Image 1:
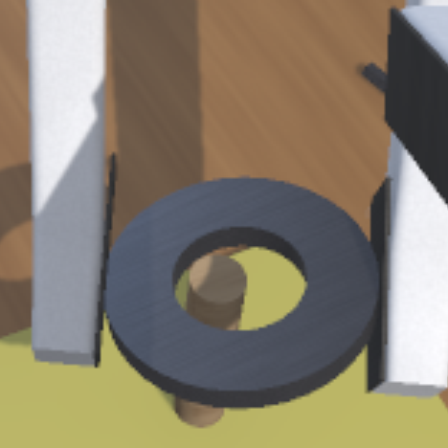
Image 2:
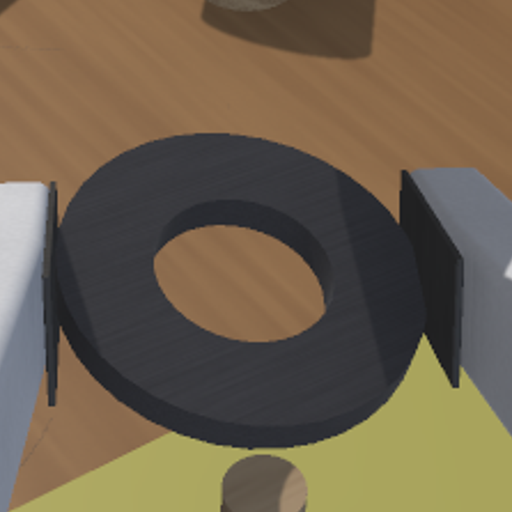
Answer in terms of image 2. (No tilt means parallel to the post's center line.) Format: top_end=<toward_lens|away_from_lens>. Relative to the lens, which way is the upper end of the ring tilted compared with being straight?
top_end=toward_lens
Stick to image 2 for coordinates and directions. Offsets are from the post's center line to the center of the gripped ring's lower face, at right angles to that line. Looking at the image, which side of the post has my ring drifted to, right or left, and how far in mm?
Left, 4.4 mm
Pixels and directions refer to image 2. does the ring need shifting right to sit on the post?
yes
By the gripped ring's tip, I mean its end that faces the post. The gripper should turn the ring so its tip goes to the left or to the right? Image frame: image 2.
So the tip goes to the right.
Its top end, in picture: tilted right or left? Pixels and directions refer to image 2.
right
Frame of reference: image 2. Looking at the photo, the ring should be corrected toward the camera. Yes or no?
Yes
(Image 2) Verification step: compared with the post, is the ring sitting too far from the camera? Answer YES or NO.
YES
